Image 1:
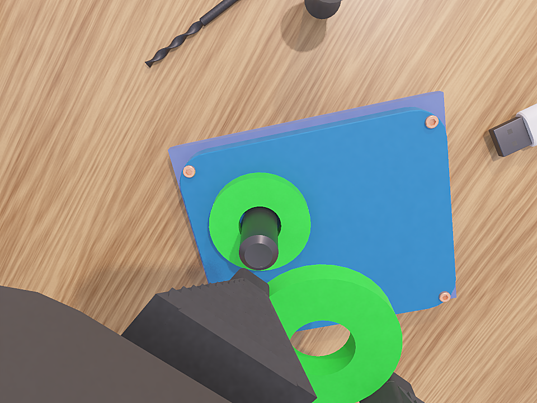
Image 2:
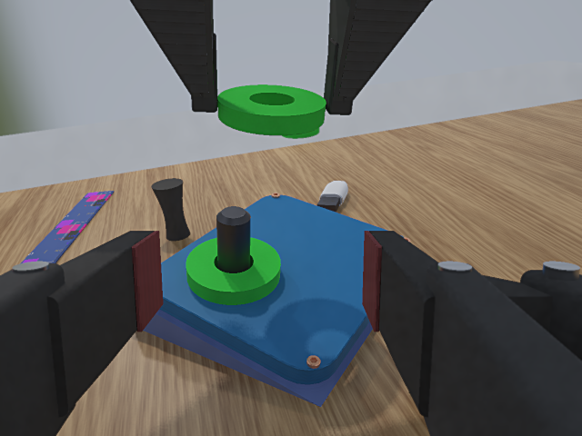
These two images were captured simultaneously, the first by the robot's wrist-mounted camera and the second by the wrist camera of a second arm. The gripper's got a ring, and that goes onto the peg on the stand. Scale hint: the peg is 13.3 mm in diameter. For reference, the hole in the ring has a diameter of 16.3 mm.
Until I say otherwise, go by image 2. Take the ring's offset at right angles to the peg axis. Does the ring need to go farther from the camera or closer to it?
Closer to the camera, by 9.0 mm.
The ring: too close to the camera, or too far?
Too far
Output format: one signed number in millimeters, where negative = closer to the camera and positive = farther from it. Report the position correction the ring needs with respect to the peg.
-9.0
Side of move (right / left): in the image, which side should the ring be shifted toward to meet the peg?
Left
